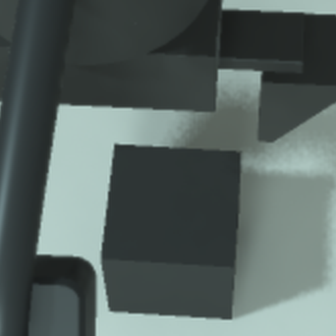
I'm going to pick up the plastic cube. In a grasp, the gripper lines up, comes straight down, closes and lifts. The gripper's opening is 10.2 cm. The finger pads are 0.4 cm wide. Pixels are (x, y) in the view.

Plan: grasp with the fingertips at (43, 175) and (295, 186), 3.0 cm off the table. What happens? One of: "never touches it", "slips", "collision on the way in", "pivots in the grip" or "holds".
holds
